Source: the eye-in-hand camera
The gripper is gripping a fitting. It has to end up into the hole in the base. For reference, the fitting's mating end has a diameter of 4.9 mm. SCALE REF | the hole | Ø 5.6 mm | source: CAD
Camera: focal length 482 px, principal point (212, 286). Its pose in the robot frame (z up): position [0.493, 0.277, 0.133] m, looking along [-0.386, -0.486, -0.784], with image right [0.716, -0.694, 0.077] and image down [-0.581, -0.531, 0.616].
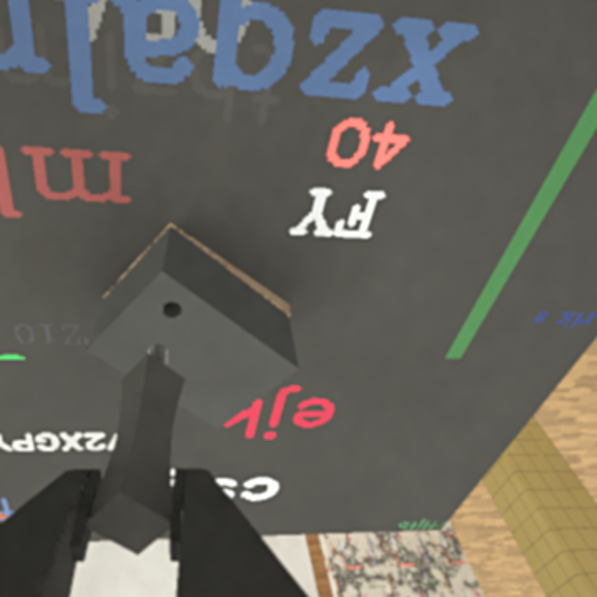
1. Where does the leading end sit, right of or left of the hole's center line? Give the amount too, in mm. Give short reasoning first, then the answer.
Leading end at (158, 350), hole at (172, 310)
Gap along the axis ≈ 18.6 mm
Pushed straight in, it lands at (165, 306)
Its miss has a component of 7.2 px left
Scale that way ≈ 3.55 px/mm
Offset = 7.2 / 3.55 = 2.0 mm
Answer: left, 2.0 mm

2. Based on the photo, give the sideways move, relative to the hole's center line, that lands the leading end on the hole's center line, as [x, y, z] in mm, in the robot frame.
[0.4, -2.2, 0.3]

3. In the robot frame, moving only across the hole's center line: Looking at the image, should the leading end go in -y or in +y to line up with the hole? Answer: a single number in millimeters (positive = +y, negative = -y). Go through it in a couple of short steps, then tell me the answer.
Move right ≈ 2.0 mm, along [0.59, -0.80, 0.10]
Move away from the camera ≈ 1.0 mm, along [-0.81, -0.58, 0.06]
y: 2.0 × -0.8 + 1.0 × -0.58 = -2.2 mm
Answer: -2.2

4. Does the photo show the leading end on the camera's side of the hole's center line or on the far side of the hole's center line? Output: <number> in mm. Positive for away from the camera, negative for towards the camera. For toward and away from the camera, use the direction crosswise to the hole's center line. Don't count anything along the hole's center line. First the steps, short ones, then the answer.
Leading end at (158, 350), hole at (172, 310)
Gap along the axis ≈ 18.6 mm
Pushed straight in, it lands at (165, 306)
Its miss has a component of 2.8 px towards the camera
Scale that way ≈ 2.84 px/mm
Offset = 2.8 / 2.84 = 1.0 mm
Answer: -1.0

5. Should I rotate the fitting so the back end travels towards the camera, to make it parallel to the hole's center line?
no

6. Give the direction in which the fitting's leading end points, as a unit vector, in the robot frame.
[-0.10, -0.20, -0.97]

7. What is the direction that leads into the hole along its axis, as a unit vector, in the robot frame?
[0.01, -0.12, -0.99]
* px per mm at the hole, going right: 3.5
